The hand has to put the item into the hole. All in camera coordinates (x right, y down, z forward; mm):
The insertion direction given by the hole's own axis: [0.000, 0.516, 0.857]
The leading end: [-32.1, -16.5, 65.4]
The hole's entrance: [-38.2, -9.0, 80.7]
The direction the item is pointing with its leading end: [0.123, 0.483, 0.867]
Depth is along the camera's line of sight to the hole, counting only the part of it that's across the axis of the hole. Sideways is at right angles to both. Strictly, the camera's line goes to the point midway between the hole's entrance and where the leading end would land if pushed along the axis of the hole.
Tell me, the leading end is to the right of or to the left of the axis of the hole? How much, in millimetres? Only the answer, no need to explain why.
Right, 4 mm
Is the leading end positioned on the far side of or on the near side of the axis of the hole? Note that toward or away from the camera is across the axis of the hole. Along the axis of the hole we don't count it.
Near side
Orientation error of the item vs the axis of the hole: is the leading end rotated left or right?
Right
